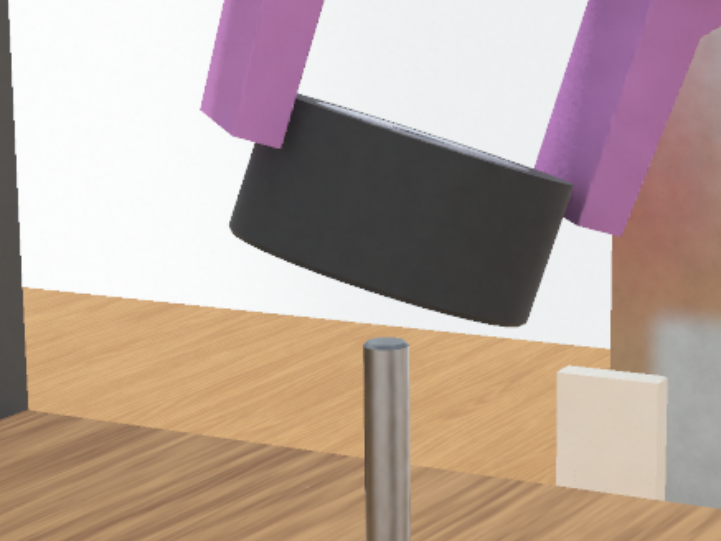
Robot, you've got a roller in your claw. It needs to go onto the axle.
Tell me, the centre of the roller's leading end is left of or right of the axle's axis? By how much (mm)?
1.4 mm left
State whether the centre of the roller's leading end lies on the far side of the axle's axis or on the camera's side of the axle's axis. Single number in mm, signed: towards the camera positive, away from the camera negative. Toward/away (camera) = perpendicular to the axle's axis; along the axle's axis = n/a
1.0
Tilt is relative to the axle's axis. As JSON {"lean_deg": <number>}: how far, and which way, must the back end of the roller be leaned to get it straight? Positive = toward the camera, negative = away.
{"lean_deg": 5}
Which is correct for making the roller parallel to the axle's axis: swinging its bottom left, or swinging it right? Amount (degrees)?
19° right
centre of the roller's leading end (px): [375, 277]
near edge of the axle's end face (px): [386, 345]
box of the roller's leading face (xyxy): [228, 227, 525, 329]
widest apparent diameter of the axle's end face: 38 px
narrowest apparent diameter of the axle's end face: 8 px
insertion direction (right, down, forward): [0.03, 0.97, 0.23]
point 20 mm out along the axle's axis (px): [384, 208]
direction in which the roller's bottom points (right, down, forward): [-0.30, 0.94, 0.16]
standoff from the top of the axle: 10.0 mm
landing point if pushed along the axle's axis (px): [376, 343]
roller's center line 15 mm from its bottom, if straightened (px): [374, 176]
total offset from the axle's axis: 1.7 mm
